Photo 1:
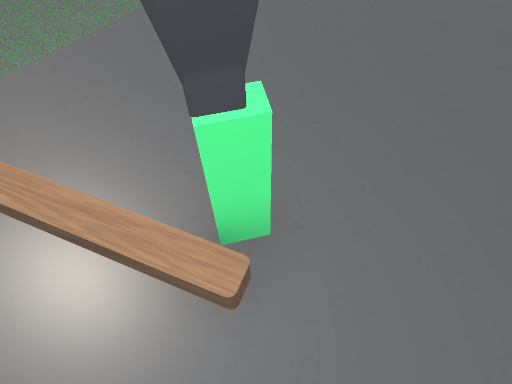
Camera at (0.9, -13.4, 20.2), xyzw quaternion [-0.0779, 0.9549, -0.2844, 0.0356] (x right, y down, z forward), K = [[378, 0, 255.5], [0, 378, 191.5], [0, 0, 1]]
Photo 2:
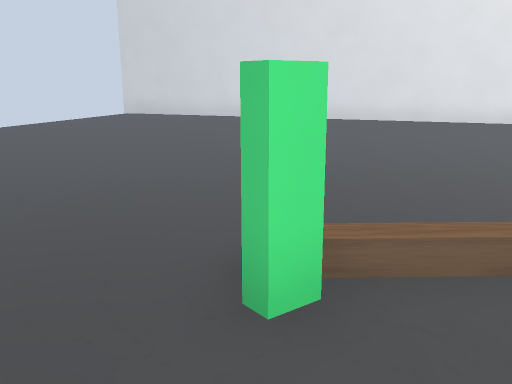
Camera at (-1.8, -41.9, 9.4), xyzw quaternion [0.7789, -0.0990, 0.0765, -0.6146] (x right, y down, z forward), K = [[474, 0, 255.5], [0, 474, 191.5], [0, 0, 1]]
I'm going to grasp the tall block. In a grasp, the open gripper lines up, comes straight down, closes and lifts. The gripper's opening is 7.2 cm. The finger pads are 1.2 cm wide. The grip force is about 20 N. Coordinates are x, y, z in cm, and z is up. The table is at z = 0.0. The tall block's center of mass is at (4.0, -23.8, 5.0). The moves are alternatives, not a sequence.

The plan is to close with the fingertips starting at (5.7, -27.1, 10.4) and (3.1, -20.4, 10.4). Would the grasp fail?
Yes.

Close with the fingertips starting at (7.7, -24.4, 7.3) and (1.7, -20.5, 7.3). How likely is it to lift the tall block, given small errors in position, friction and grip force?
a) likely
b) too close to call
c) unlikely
b
